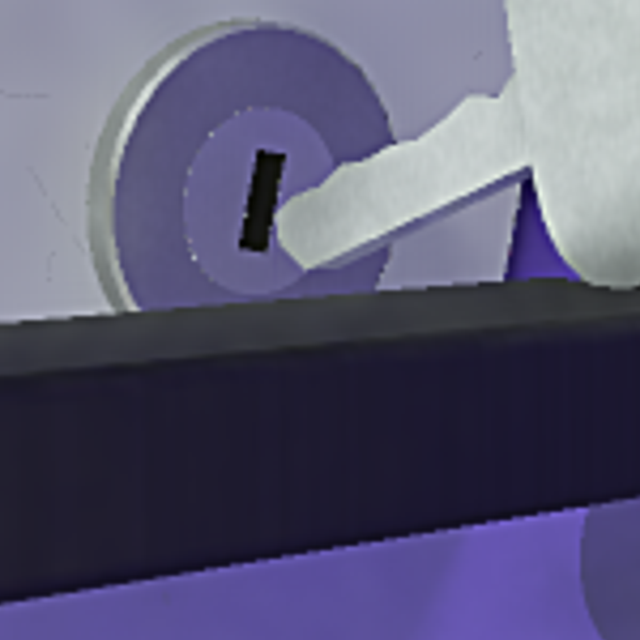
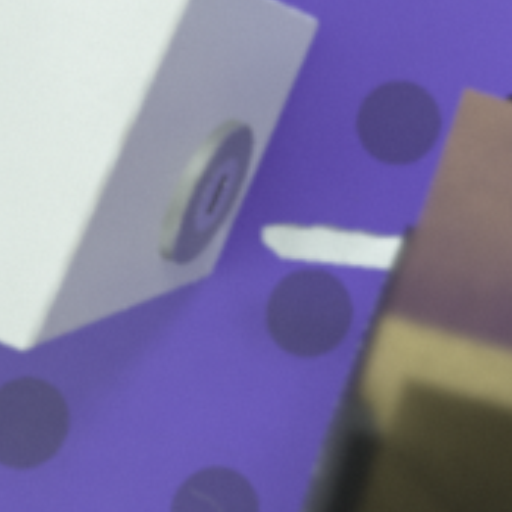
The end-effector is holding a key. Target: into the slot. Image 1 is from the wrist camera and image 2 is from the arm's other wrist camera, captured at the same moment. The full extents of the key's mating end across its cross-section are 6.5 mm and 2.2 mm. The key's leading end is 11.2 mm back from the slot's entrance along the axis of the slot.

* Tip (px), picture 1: (292, 228)
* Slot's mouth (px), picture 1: (261, 201)
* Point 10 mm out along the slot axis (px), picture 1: (352, 216)
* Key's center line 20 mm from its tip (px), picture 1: (446, 150)
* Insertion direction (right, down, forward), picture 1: [-0.68, -0.06, 0.73]
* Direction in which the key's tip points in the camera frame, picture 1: [-0.54, 0.27, 0.80]
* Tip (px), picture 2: (267, 232)
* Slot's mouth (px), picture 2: (216, 194)
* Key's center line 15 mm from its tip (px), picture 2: (358, 241)
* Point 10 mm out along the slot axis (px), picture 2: (274, 217)
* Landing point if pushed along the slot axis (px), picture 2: (200, 205)
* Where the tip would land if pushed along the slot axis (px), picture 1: (191, 211)
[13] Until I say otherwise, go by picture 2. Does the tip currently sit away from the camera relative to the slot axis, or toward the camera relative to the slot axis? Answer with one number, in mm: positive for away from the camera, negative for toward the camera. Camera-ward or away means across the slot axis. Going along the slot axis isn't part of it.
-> -5.0
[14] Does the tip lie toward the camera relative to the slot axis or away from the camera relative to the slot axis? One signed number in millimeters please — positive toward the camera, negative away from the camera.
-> 5.0
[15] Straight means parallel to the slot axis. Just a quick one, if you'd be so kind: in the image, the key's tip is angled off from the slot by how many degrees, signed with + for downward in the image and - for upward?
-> +14°
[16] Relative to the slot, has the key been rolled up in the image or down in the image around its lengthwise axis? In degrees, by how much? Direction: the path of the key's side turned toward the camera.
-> 11 degrees down
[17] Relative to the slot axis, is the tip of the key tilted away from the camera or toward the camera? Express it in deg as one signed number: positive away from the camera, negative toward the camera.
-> 15
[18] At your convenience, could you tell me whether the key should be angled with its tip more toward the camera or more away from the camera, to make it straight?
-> Toward
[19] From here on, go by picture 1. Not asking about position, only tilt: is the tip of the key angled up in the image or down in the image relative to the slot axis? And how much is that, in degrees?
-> 17 degrees down
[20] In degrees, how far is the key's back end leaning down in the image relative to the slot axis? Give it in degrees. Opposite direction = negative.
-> -17
